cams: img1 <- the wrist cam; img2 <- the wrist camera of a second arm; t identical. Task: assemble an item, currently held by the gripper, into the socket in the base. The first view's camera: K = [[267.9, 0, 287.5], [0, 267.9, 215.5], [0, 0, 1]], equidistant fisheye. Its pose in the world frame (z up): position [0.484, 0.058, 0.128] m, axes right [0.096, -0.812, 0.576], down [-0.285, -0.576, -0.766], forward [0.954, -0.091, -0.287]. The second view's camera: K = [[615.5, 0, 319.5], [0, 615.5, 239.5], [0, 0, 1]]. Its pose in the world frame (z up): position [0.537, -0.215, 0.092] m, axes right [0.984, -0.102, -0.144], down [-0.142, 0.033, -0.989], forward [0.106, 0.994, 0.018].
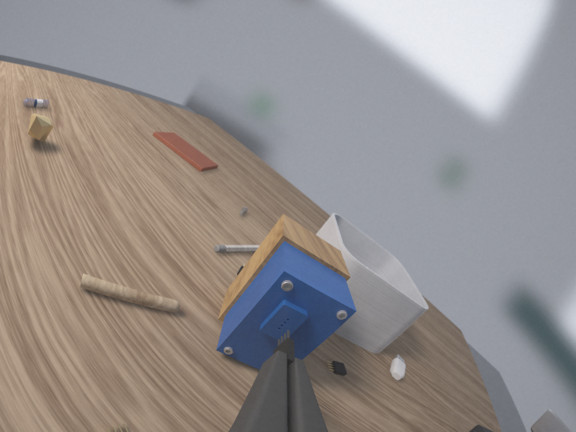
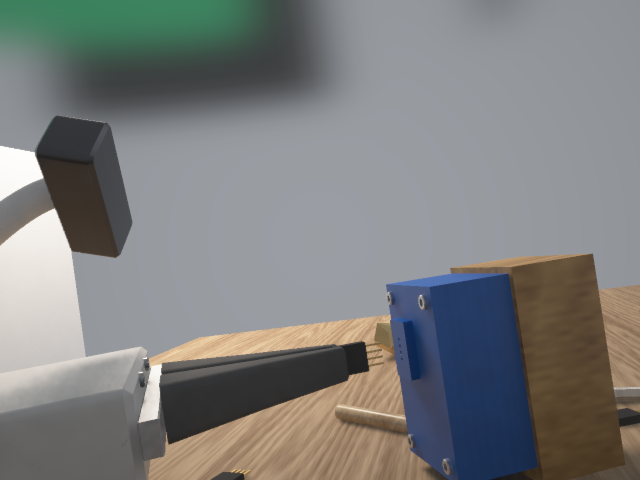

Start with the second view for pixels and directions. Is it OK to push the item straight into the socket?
Yes. It's lined up and straight, so push it straight in.
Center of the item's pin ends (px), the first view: (283, 335)
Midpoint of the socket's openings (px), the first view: (283, 324)
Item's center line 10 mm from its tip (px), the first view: (283, 350)
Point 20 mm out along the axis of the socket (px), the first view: (283, 355)
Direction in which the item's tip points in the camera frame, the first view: [-0.01, -0.36, 0.93]
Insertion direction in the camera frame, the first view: [-0.01, -0.36, 0.93]
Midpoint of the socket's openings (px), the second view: (400, 349)
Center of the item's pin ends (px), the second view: (382, 352)
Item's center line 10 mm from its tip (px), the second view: (357, 357)
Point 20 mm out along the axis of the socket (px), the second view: (350, 358)
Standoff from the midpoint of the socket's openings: 7.5 mm
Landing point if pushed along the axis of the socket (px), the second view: (400, 349)
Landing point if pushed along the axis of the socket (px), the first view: (283, 324)
